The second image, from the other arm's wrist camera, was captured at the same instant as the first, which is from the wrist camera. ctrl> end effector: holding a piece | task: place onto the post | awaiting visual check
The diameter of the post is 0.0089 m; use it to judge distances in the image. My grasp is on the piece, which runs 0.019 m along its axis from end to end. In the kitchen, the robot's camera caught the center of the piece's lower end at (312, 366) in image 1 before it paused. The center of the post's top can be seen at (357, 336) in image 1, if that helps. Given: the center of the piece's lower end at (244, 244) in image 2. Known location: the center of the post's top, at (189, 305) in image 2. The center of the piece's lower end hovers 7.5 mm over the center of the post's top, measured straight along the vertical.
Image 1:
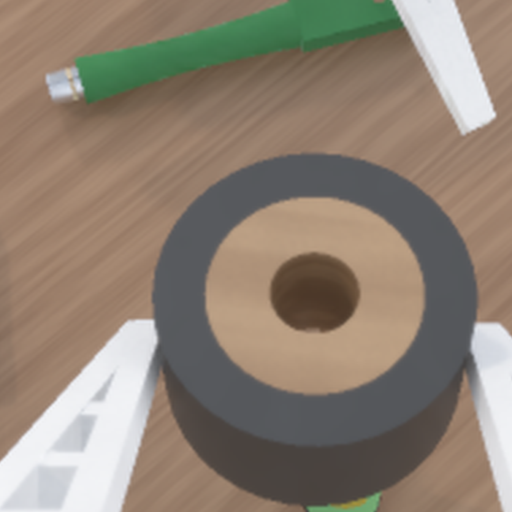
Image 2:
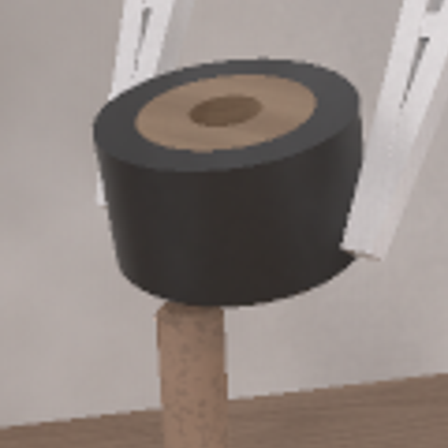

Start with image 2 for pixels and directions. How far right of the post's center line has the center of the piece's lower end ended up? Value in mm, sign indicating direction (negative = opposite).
+7.5
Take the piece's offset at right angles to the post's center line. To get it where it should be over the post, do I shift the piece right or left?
left
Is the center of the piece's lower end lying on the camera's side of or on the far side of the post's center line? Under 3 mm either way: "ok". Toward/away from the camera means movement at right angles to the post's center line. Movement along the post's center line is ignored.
ok
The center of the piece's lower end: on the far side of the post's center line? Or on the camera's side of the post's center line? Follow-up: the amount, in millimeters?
far side, 1.9 mm
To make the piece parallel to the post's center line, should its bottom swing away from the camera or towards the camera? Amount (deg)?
towards, 7°
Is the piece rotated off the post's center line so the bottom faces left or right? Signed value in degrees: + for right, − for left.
+5
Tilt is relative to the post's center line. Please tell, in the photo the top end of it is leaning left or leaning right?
left
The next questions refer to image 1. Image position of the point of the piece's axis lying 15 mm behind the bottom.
(314, 308)
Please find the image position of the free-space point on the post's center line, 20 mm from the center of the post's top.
(363, 284)
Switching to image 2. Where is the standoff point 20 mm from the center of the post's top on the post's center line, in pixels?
(181, 158)
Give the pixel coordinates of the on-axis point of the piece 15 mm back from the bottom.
(229, 138)
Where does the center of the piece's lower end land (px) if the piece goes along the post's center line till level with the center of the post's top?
(246, 297)
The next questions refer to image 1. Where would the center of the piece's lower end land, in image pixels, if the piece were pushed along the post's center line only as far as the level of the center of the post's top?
(312, 383)
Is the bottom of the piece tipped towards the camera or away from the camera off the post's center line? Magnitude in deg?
towards, 9°
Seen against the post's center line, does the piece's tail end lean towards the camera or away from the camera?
away
